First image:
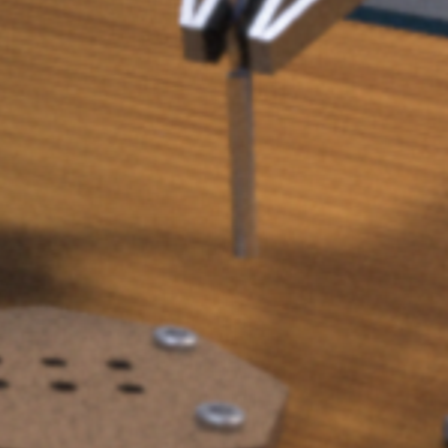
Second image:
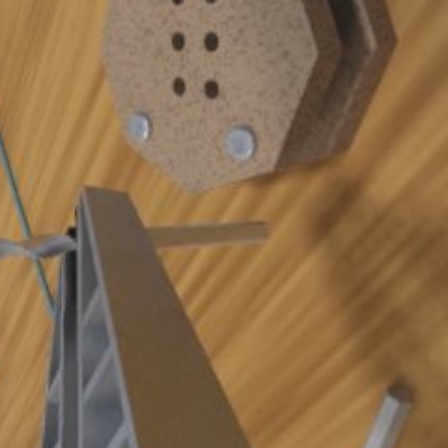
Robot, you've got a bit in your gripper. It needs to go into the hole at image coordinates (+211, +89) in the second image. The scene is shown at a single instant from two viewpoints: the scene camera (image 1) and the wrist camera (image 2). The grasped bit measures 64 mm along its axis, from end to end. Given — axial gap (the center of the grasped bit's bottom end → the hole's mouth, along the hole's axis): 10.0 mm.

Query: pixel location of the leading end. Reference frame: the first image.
[245, 256]
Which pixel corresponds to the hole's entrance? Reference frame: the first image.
[119, 365]
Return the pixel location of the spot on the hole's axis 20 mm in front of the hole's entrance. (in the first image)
[134, 225]
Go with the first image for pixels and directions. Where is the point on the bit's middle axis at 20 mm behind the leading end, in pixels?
[241, 129]
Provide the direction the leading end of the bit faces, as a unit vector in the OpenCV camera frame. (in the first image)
[0.05, 0.96, 0.27]
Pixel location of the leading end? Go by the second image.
[262, 231]
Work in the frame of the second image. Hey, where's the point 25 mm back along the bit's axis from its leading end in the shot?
[148, 239]
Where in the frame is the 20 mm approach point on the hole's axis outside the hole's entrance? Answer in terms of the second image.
[132, 102]
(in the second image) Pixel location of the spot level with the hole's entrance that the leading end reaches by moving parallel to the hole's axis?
[300, 219]
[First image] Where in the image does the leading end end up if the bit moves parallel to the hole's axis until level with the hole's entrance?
[237, 320]
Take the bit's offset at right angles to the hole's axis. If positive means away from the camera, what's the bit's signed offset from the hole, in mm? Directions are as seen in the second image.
-13.8 mm
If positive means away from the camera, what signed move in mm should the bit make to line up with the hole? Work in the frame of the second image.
+13.8 mm
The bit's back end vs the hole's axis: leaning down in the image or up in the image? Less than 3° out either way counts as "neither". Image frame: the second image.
Up
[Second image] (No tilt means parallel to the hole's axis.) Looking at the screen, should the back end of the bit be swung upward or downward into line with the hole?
downward
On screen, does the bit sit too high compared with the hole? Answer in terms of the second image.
No
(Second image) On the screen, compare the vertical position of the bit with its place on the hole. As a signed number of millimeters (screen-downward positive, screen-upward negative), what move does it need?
-27.7 mm
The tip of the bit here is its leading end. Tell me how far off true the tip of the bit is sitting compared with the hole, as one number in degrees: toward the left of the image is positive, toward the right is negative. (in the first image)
-8.7°
